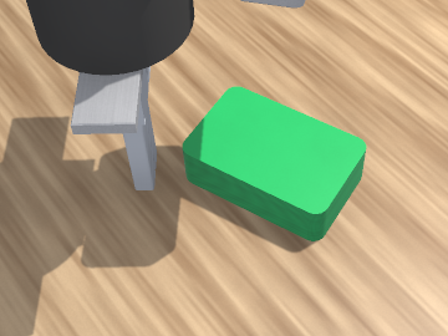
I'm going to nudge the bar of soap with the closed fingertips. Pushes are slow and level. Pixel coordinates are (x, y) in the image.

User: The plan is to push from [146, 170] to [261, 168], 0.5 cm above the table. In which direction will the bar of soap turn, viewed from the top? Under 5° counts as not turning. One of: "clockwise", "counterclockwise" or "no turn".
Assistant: no turn
